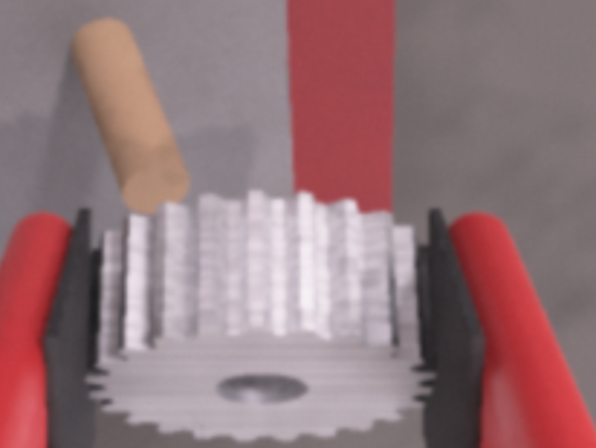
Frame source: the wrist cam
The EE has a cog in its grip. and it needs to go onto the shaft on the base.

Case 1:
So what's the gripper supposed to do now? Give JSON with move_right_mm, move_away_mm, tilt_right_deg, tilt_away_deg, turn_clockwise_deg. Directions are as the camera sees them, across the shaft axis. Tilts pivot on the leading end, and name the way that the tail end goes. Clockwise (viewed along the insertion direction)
{"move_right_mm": -5.8, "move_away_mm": 3.6, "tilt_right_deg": 21, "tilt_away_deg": -15, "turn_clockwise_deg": 0}
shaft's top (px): (156, 188)
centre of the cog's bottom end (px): (260, 262)
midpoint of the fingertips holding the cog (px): (259, 321)
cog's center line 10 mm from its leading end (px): (261, 382)
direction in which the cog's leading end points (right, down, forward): [0.00, -0.87, 0.50]
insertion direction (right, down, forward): [-0.30, -0.63, 0.71]
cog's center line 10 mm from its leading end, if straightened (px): (300, 357)
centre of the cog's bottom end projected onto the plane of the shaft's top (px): (207, 137)
